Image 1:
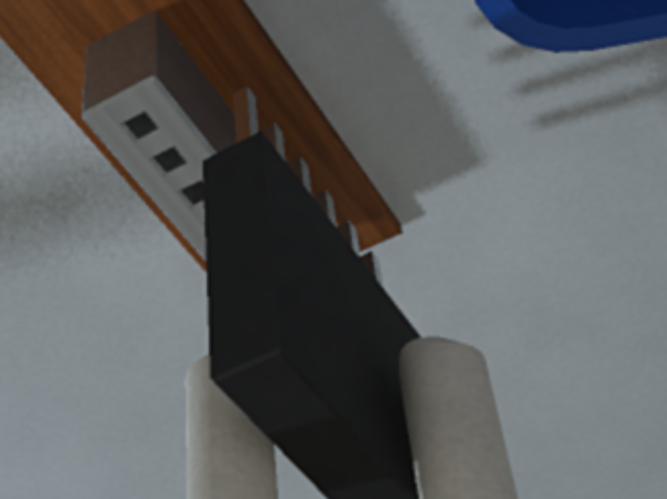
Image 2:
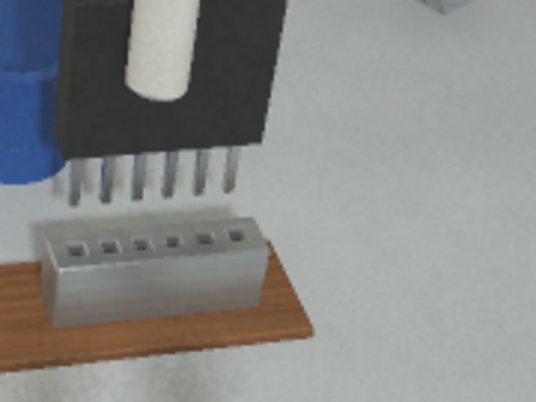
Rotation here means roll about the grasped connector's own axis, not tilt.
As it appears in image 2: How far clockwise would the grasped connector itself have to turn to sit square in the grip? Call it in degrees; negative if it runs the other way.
30.3

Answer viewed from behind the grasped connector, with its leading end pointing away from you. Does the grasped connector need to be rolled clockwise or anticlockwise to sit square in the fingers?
Clockwise

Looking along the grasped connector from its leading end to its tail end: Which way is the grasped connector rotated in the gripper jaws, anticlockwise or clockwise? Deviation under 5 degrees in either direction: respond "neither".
Clockwise

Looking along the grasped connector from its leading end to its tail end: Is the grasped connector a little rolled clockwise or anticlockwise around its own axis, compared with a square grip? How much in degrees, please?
30.3 degrees clockwise
